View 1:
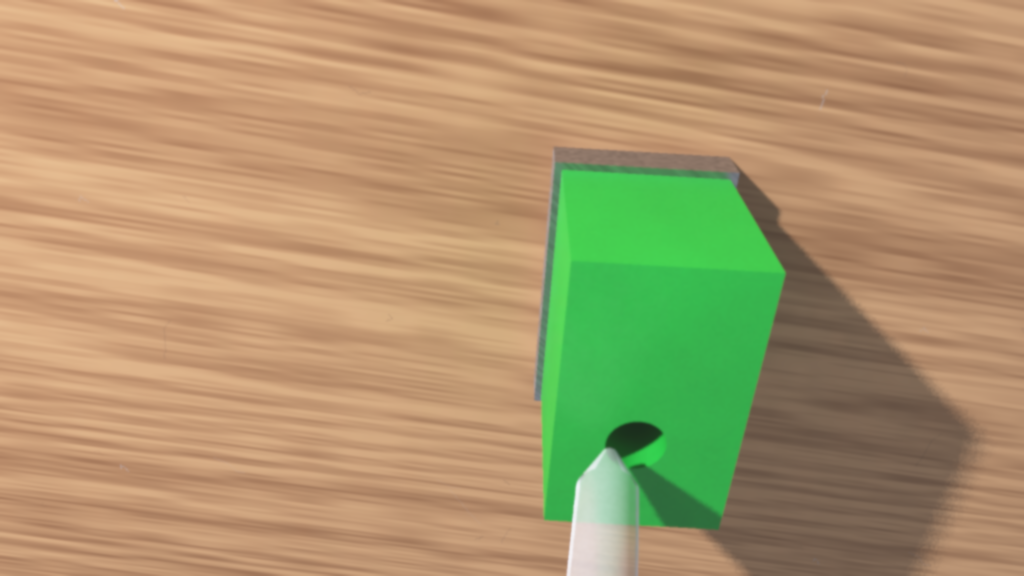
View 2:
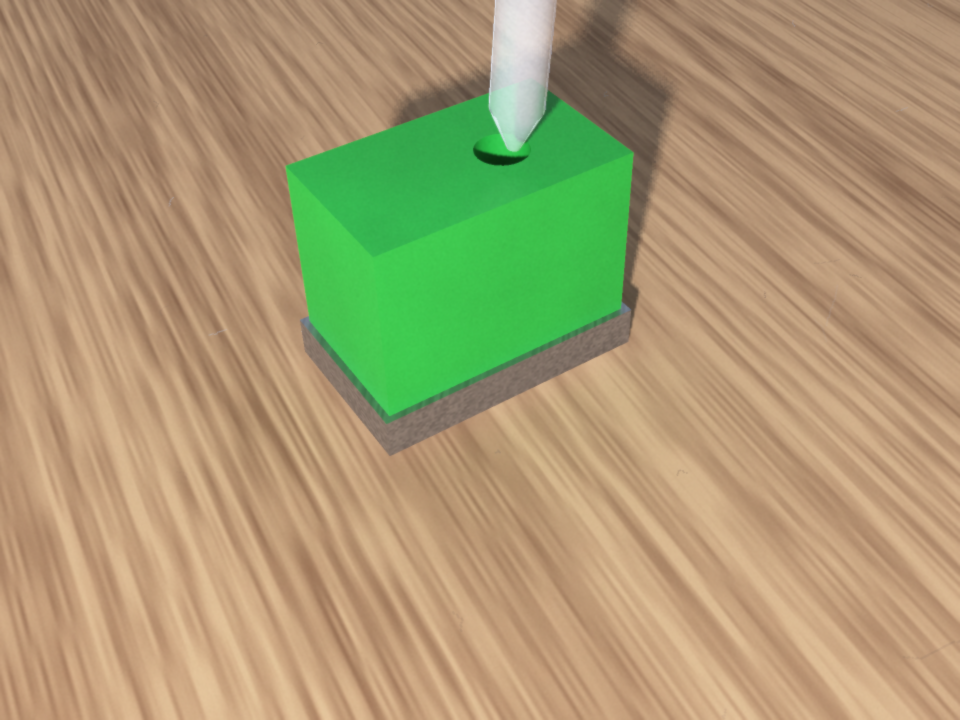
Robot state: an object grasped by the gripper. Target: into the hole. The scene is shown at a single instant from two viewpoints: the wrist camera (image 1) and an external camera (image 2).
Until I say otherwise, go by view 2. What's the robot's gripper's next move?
Tilt the object's rear end 4° to the left and 6° further from the camera, pivoting on its tip. Move the object 2 mm to the left and 5 mm further from the camera. Then guide it straight in.
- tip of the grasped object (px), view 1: (609, 453)
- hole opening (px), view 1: (635, 445)
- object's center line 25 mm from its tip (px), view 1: (603, 561)
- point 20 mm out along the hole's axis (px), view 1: (650, 527)
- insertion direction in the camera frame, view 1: [0.02, -0.50, 0.87]
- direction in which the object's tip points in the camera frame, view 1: [0.15, -0.48, 0.87]
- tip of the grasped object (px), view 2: (513, 147)
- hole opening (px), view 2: (501, 149)
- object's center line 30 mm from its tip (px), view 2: (525, 11)
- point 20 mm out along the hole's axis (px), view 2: (501, 57)
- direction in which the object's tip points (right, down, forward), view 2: [-0.04, 0.65, 0.76]
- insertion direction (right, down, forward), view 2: [0.02, 0.73, 0.68]
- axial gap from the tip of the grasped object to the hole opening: 4 mm
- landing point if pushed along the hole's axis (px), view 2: (513, 163)
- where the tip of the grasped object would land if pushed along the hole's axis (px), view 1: (608, 440)
